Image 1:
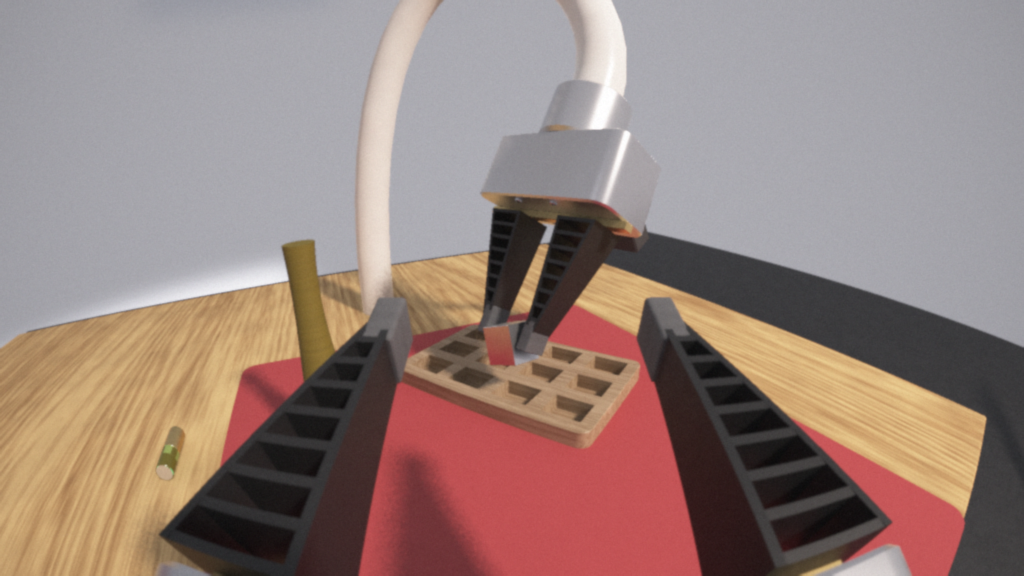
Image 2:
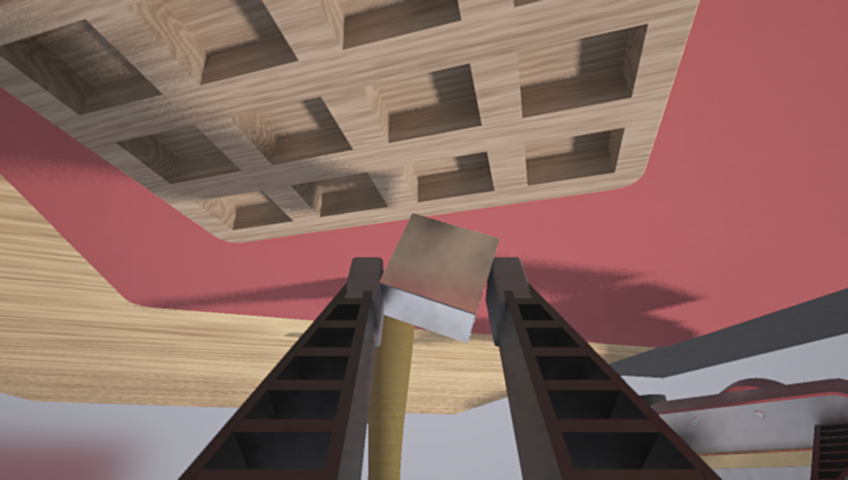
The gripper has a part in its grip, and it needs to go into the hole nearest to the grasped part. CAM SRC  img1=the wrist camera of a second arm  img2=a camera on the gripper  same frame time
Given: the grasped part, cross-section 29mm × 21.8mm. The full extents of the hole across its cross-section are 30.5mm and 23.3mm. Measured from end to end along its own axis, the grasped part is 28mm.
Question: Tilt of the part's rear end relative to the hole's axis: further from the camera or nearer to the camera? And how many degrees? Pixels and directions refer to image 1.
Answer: 19.0° further
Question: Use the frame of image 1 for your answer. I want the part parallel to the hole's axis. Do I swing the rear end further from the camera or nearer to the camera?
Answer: nearer
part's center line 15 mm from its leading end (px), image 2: (438, 280)
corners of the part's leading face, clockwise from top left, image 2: (412, 212), (500, 237), (489, 273), (412, 249)
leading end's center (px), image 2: (452, 244)
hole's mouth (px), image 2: (449, 179)
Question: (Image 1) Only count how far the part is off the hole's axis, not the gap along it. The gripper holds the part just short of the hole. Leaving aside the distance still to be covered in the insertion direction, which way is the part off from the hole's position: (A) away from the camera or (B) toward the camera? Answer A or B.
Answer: B
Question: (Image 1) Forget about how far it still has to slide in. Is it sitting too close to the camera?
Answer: Yes
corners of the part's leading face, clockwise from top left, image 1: (490, 365), (513, 358), (539, 358), (515, 365)
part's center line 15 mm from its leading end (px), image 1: (510, 341)
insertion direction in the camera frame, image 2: [0.00, -0.88, 0.47]
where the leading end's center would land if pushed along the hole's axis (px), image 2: (450, 181)
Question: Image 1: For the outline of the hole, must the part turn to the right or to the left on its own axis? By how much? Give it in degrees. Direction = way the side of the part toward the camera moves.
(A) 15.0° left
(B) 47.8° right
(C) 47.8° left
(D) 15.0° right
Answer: D
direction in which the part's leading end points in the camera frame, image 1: [0.18, 0.98, -0.03]
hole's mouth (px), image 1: (516, 391)
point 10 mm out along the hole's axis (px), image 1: (516, 380)
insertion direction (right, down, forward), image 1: [0.03, 0.95, 0.30]
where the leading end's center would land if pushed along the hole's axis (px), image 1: (515, 393)
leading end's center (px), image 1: (514, 362)
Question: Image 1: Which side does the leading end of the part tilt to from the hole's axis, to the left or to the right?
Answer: right
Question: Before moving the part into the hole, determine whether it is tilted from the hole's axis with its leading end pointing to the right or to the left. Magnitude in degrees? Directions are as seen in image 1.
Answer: 8.4° right
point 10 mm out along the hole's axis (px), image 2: (450, 202)
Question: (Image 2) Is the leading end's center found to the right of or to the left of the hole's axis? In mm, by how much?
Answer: 0.4 mm right
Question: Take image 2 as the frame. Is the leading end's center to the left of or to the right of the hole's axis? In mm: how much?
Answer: 0.4 mm right
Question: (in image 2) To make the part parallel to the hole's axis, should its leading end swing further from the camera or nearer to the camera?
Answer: nearer
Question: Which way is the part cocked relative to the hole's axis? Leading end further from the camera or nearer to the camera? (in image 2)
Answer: further
